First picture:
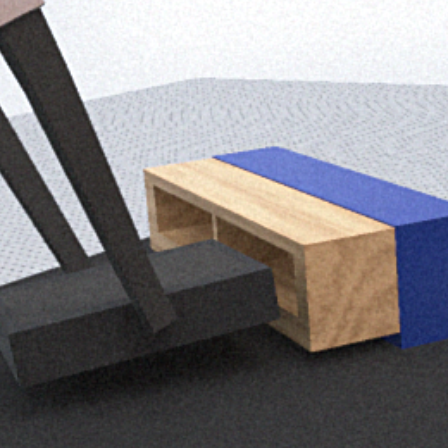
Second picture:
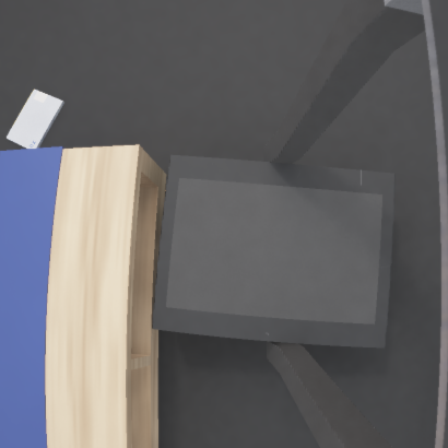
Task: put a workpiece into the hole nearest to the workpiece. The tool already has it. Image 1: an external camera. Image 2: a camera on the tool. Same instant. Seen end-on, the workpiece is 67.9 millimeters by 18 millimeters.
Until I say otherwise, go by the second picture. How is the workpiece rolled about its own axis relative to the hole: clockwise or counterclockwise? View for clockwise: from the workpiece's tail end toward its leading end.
counterclockwise
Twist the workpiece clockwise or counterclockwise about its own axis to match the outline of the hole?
clockwise
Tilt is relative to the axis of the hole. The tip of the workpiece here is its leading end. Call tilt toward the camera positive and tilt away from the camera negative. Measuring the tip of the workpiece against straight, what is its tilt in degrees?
+4°
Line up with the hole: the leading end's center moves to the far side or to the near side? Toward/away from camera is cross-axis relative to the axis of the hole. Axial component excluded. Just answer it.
near side
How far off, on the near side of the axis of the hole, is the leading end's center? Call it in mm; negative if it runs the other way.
-2.4
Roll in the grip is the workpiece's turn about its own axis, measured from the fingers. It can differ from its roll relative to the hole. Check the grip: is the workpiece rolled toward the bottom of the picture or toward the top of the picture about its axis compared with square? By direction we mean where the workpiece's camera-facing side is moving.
up
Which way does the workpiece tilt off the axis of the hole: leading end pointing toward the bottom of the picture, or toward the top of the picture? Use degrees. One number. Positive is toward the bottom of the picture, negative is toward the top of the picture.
-5
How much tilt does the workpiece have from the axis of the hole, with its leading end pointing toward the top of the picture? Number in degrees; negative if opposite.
5
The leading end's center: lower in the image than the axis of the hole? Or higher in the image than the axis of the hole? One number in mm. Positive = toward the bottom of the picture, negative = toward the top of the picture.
-9.7
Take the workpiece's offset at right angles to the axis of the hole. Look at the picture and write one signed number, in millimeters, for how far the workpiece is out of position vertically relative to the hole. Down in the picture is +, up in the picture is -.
-9.7 mm
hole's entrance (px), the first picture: (254, 262)
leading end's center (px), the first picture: (245, 275)
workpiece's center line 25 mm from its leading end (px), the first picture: (179, 292)
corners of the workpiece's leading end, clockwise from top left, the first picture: (214, 239), (271, 268), (280, 316), (222, 281)
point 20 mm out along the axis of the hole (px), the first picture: (203, 272)
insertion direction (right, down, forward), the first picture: [0.92, -0.17, 0.36]
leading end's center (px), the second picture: (164, 242)
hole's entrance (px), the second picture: (144, 266)
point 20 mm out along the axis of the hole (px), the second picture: (192, 267)
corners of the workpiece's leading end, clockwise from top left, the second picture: (170, 156), (178, 166), (162, 323), (151, 327)
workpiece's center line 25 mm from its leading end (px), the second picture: (226, 248)
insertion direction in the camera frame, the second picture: [-1.00, 0.01, 0.05]
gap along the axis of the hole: 7.8 mm
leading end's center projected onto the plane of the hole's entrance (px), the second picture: (146, 242)
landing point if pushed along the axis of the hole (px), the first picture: (265, 271)
